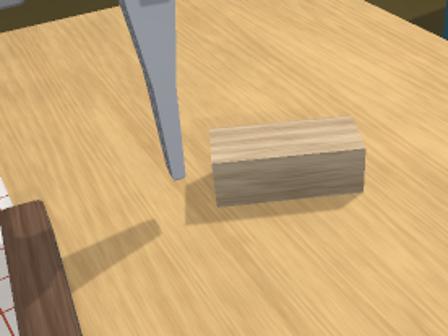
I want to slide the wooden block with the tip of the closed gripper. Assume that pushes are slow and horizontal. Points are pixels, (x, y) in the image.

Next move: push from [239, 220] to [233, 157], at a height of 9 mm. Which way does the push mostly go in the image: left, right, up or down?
up

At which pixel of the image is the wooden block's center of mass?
[286, 160]

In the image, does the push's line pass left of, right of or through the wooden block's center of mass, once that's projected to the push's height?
Left of it

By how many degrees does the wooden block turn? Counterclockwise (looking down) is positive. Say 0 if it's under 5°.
-46
